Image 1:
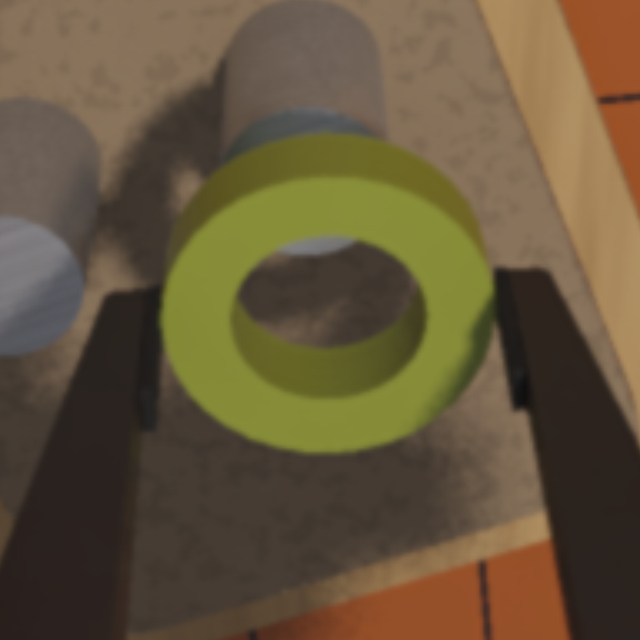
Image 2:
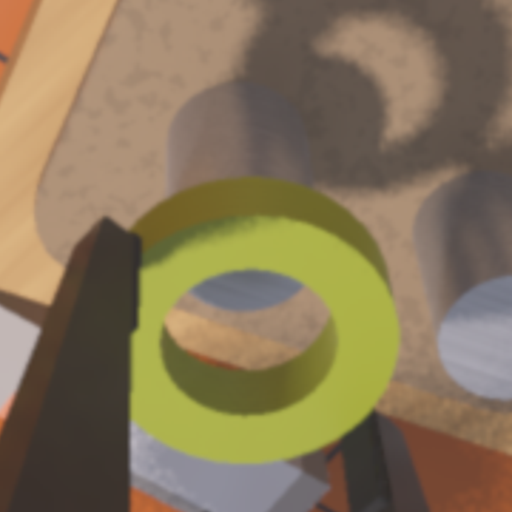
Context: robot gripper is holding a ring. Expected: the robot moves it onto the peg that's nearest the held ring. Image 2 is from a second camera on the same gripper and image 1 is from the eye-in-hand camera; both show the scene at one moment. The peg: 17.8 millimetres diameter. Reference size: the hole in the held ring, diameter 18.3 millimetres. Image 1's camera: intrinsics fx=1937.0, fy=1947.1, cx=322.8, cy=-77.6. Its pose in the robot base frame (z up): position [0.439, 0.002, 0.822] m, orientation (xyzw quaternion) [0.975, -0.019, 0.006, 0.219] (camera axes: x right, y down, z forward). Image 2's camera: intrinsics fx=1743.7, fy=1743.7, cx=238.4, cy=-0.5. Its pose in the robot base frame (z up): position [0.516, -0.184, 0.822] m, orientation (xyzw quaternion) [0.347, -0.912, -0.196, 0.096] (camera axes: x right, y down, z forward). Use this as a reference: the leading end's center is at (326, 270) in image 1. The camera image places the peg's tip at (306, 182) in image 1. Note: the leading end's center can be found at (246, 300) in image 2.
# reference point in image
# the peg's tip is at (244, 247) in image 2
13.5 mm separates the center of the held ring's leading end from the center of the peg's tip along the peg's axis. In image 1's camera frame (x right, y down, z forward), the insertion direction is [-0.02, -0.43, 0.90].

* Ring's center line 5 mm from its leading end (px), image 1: (328, 301)
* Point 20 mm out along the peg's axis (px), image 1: (308, 300)
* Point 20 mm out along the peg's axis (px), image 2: (253, 353)
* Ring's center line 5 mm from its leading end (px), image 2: (248, 328)
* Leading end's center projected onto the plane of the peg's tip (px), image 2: (241, 231)
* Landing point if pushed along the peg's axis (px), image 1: (323, 192)
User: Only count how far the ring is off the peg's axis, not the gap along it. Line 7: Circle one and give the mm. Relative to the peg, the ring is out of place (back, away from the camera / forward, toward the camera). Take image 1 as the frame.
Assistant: Back, away from the camera, 1.3 mm
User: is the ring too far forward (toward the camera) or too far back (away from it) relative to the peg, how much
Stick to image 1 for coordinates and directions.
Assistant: too far back, 1.3 mm
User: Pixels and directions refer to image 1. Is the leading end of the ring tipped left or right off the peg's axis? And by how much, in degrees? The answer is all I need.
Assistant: 1 degree left
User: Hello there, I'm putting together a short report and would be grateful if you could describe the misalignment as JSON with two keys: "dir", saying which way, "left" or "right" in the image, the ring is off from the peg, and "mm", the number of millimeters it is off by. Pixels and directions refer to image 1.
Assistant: {"dir": "right", "mm": 1.8}
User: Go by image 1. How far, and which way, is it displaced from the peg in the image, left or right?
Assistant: 1.8 mm right
